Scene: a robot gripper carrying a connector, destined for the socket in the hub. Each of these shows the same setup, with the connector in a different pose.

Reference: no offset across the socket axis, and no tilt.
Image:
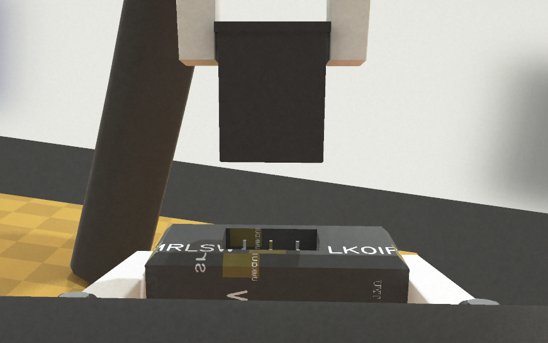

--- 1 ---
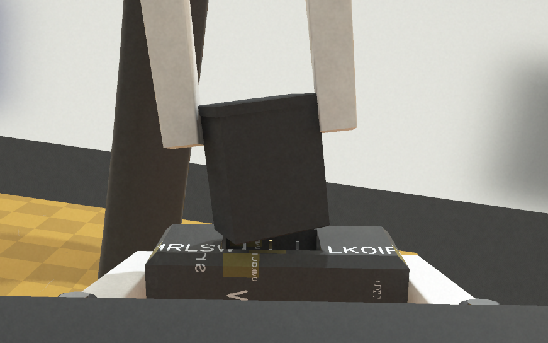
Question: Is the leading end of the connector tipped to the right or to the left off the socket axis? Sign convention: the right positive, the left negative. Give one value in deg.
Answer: 6
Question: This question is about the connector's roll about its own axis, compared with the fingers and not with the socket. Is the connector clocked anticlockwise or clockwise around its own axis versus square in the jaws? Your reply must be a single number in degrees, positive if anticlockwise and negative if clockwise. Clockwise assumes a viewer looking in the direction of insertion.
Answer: 23
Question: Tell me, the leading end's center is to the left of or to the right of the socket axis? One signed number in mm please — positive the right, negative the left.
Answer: -0.1
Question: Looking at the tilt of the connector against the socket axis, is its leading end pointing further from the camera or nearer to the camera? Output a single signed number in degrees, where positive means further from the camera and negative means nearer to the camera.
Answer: -2
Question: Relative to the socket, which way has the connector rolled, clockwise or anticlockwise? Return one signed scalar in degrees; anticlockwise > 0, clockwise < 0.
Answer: 23
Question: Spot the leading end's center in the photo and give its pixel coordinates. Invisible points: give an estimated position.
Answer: (270, 228)
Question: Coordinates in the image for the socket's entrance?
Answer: (270, 238)
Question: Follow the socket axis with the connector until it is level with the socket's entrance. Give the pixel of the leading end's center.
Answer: (270, 243)
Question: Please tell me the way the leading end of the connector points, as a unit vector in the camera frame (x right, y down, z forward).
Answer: [0.11, 0.98, 0.19]

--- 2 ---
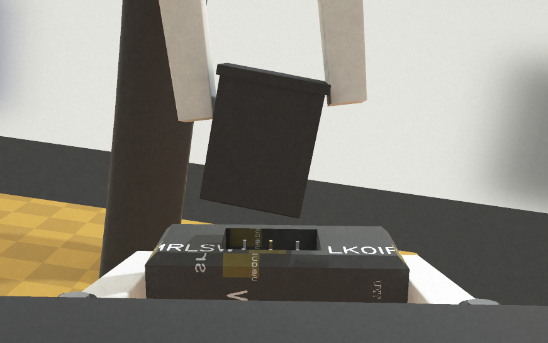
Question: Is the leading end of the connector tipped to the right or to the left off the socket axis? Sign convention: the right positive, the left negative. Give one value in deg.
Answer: -10
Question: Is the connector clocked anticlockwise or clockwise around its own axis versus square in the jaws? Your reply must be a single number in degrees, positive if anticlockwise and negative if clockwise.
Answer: -3
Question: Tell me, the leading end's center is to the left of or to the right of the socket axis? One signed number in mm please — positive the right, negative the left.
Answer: -4.1
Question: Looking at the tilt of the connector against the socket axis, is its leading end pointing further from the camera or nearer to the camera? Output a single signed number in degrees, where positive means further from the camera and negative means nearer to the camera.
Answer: 0
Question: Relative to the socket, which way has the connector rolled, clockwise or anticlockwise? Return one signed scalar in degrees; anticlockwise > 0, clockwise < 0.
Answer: -3
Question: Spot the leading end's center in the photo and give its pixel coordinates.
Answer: (252, 200)
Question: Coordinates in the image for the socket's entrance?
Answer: (270, 238)
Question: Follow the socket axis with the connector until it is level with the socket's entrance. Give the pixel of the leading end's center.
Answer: (252, 239)
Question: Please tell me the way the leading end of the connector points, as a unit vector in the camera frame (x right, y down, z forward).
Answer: [-0.18, 0.96, 0.24]

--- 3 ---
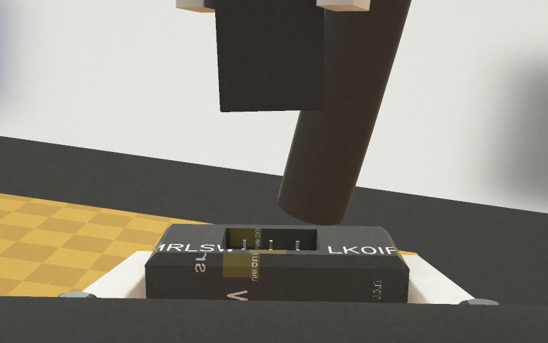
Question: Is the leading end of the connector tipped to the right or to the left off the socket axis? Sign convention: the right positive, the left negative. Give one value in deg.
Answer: 2
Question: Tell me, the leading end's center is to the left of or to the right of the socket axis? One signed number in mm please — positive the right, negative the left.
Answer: 0.1
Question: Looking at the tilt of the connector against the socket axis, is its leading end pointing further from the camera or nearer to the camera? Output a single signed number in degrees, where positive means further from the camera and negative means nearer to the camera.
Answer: 5
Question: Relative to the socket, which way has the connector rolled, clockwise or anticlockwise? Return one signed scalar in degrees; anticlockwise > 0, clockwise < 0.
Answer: 0
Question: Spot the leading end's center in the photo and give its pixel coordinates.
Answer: (272, 104)
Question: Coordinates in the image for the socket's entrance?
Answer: (270, 238)
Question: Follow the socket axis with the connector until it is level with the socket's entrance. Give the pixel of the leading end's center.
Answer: (271, 235)
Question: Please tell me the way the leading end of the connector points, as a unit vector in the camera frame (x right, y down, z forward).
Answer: [0.03, 0.95, 0.32]
